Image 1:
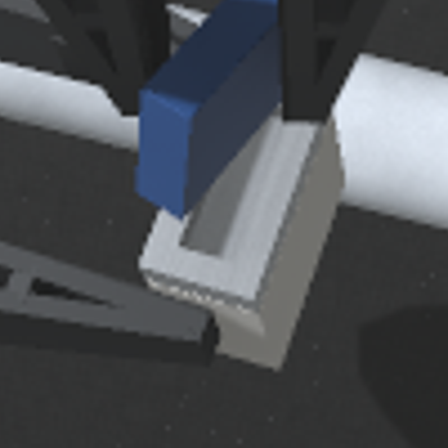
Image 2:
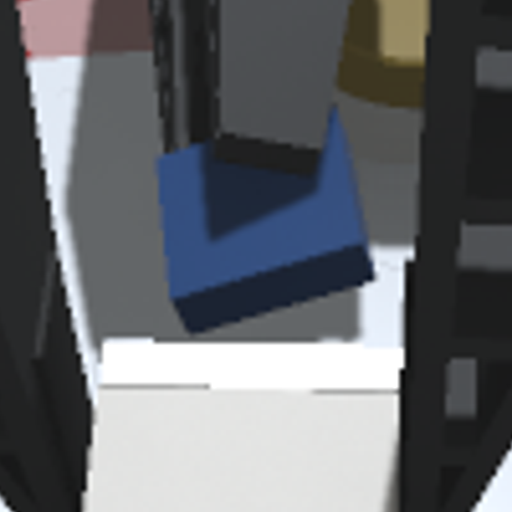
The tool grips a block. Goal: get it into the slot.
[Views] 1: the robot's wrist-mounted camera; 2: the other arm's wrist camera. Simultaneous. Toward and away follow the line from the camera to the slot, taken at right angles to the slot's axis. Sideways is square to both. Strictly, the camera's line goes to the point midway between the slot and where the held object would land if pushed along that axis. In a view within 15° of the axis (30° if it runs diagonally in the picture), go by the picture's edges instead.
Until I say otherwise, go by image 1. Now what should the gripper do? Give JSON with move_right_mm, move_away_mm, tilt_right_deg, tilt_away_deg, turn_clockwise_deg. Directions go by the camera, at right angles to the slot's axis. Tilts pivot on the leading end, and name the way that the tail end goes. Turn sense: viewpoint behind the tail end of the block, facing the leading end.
{"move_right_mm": 2.1, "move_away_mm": 0.3, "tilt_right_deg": -13, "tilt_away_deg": -3, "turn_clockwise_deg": -14}

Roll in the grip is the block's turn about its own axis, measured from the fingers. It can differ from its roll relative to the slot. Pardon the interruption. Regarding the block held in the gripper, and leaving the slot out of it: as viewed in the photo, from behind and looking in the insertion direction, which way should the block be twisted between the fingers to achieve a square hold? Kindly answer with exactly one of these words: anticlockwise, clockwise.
anticlockwise

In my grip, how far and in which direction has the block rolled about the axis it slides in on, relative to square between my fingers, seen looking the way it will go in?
30° clockwise

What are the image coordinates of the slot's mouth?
[235, 176]

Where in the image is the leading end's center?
[210, 147]

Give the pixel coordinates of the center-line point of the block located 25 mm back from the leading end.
[222, 43]

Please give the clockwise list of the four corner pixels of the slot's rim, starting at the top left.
[237, 94], [291, 109], [233, 262], [177, 246]

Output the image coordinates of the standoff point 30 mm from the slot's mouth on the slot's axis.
[205, 83]

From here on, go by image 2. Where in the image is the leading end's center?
[273, 291]

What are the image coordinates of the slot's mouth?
[255, 383]

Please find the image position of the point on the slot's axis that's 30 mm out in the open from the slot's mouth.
[272, 183]

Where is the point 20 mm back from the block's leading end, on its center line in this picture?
[257, 178]

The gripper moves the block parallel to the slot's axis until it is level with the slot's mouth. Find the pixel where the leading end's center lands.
[267, 377]

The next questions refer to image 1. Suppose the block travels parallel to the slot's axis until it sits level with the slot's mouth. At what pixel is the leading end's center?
[222, 182]

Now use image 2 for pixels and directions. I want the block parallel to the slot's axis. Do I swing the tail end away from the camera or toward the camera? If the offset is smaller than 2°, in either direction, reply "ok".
toward

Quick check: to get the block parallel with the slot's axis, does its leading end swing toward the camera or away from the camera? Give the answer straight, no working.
away
